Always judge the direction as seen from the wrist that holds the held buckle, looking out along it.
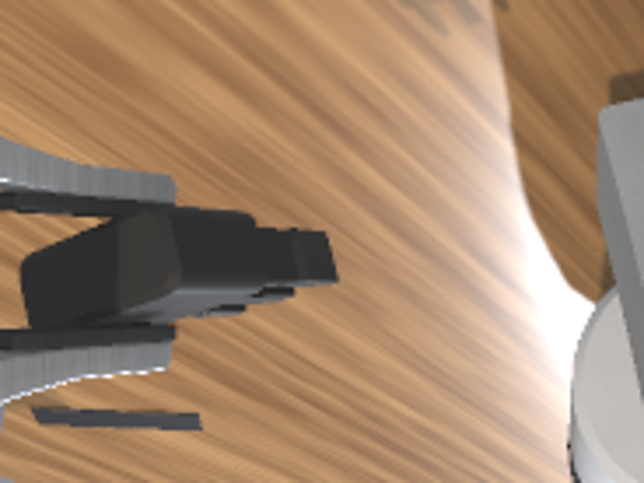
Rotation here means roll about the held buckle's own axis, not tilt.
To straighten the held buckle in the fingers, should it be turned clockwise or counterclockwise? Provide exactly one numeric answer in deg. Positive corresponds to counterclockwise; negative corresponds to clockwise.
-18
